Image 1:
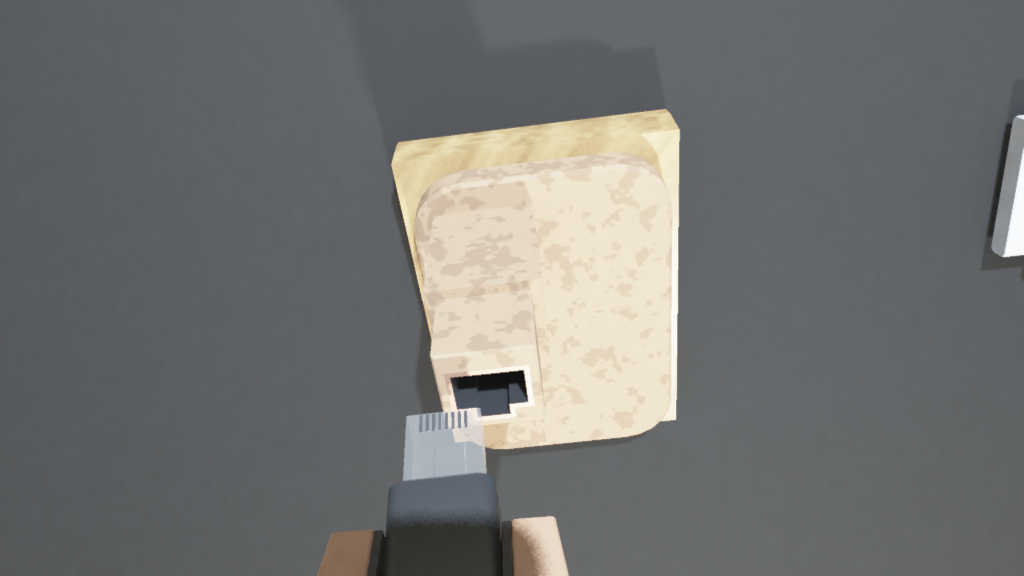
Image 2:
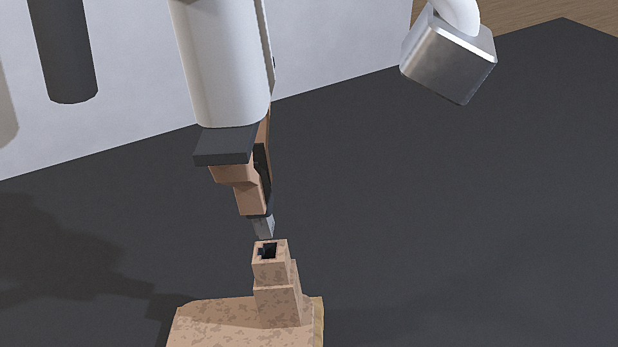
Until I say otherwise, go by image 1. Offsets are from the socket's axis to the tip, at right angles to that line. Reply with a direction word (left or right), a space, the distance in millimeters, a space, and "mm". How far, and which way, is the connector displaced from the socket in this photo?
left 7 mm
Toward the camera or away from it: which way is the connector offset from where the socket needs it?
Away
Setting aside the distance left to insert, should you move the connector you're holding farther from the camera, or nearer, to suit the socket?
Nearer
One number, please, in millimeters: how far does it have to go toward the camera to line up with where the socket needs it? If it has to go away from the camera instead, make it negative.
+2 mm
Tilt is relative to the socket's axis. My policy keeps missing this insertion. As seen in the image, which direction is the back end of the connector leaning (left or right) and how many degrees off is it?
Right, 3 degrees
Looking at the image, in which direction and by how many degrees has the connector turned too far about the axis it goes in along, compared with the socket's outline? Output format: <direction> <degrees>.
clockwise 2
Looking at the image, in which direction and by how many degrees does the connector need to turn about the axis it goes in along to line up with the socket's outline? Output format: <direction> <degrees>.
counterclockwise 2
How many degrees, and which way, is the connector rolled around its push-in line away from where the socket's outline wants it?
2° clockwise.
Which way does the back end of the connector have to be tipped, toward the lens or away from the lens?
Toward the lens
